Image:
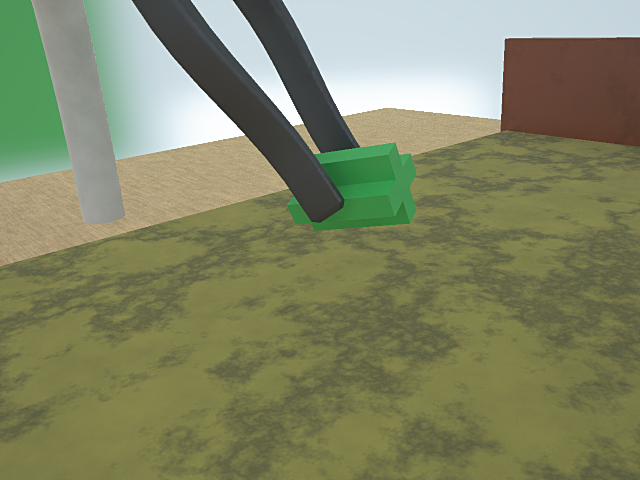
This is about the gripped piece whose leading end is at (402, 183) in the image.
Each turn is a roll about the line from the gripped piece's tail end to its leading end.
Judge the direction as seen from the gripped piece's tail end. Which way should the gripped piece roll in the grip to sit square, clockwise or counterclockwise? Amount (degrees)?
Counterclockwise, 16 degrees
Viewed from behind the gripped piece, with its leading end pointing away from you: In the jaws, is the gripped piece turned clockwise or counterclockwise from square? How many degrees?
Clockwise, 16 degrees
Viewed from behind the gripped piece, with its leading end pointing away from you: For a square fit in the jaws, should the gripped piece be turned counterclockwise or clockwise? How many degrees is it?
Counterclockwise, 16 degrees
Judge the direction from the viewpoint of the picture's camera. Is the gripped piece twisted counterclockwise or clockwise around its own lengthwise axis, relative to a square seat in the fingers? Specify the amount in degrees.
Counterclockwise, 16 degrees
